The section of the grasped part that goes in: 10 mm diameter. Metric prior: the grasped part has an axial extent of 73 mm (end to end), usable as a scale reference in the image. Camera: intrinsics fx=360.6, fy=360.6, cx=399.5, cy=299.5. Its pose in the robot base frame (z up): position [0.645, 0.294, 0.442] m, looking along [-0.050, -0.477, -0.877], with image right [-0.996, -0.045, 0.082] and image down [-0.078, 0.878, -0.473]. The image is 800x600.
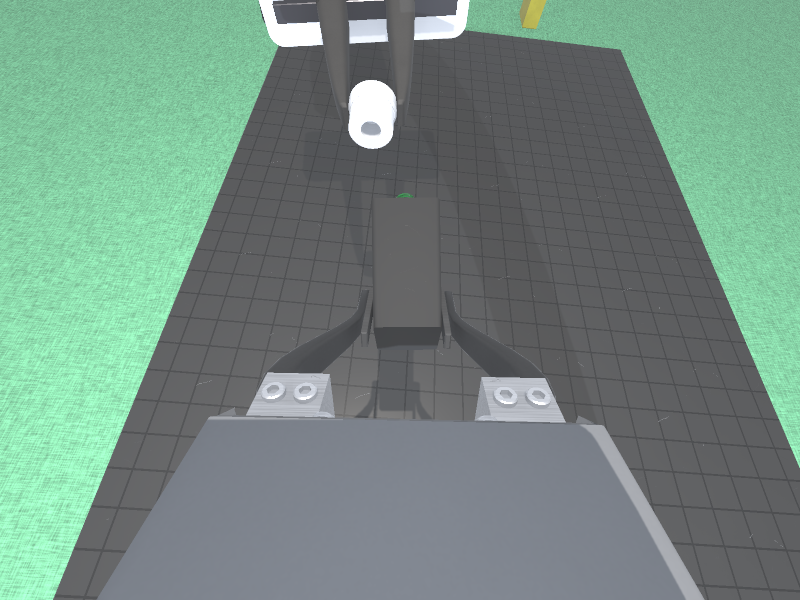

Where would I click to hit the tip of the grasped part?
(405, 199)
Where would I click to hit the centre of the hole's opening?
(370, 130)
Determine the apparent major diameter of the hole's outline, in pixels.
20 px
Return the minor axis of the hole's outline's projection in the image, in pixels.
17 px
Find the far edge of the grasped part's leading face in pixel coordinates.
(404, 206)
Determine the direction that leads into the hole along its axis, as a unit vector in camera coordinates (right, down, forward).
[0.02, -0.89, 0.45]
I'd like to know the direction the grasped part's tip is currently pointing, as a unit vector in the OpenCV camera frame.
[-0.01, -0.89, 0.45]
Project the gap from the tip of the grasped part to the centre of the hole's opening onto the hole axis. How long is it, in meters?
0.0496 m
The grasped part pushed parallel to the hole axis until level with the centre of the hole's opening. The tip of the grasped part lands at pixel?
(406, 131)
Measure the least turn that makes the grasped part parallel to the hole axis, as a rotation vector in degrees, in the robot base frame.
[0, 0, -2]
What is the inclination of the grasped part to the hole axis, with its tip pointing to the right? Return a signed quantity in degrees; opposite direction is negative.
-2
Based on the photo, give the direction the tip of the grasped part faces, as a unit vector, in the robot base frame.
[0.05, -1.00, 0.02]
